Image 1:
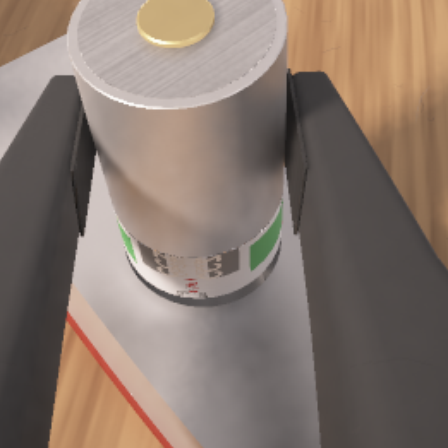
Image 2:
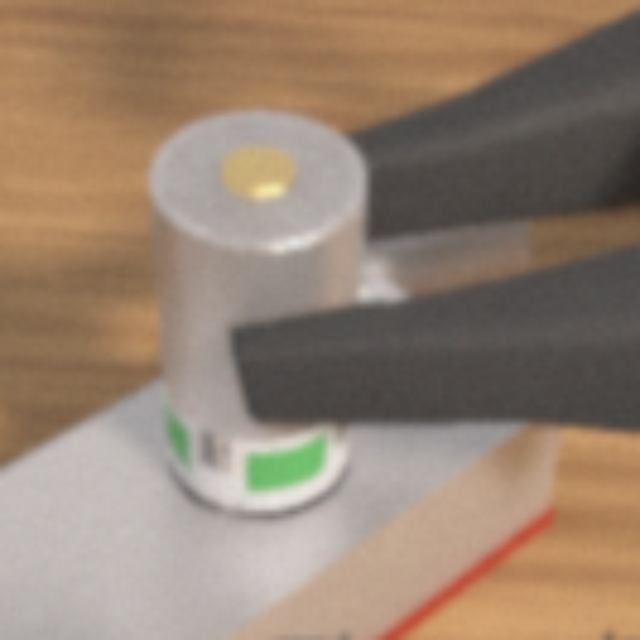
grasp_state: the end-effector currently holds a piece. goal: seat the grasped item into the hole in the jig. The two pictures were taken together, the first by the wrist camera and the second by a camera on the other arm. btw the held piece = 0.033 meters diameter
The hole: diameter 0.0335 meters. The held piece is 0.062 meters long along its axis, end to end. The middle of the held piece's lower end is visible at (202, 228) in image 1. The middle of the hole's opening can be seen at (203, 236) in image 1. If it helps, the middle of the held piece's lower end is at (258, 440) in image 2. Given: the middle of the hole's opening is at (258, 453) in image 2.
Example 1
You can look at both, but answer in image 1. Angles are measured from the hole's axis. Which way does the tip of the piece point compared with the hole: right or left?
Right
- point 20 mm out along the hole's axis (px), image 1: (206, 186)
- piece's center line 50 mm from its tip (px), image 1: (182, 71)
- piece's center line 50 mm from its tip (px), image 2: (258, 230)
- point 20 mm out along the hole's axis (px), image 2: (257, 371)
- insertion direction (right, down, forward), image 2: [-0.02, 0.74, 0.67]
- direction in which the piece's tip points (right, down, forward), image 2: [-0.03, 0.68, 0.73]
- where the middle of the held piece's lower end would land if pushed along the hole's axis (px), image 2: (259, 454)
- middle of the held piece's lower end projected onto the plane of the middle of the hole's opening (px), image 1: (202, 236)
